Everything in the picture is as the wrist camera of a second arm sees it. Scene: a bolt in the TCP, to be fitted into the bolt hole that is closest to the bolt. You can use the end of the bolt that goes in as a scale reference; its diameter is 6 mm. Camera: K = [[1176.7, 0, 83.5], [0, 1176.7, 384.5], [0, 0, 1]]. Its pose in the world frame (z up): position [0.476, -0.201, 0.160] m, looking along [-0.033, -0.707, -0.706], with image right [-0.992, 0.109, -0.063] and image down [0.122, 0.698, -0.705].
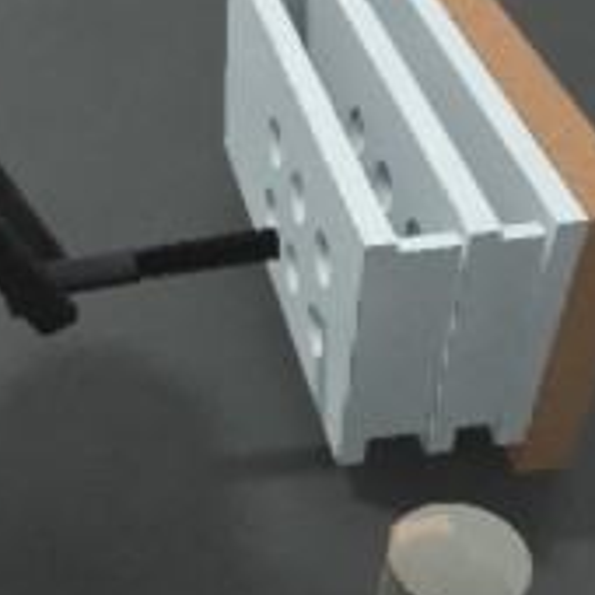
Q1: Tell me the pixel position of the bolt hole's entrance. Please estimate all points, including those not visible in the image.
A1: x=322, y=258
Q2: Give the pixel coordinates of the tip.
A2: x=277, y=242
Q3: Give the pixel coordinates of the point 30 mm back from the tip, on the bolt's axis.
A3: x=94, y=272
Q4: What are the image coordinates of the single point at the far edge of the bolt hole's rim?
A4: x=316, y=258
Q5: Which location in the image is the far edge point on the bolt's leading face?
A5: x=273, y=243
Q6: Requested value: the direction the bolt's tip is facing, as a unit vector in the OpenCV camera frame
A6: [0.99, -0.16, 0.00]
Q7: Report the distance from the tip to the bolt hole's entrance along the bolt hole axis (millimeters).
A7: 7.2 mm
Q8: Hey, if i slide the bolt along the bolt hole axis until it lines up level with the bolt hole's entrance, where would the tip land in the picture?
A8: x=320, y=237
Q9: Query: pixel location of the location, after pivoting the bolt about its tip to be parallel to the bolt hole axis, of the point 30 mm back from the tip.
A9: x=93, y=264
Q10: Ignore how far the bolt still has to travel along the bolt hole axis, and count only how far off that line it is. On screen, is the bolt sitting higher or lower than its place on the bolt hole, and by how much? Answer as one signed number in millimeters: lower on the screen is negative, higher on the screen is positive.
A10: +3.4 mm
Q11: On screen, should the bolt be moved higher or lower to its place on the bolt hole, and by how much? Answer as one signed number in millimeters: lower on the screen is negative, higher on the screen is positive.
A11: -3.4 mm
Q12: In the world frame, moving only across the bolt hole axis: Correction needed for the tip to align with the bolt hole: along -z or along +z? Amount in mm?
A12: -z, 2.9 mm
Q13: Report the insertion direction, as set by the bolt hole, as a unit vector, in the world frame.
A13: [-1.00, 0.00, 0.00]
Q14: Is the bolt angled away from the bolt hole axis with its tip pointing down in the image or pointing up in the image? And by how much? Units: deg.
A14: Up, 2.3°
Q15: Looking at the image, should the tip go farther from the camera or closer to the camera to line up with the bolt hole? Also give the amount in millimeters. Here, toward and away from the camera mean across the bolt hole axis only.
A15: Hard to tell from this view: probably between 6.0 mm closer and 5.0 mm farther. A closer look or another angle would help.
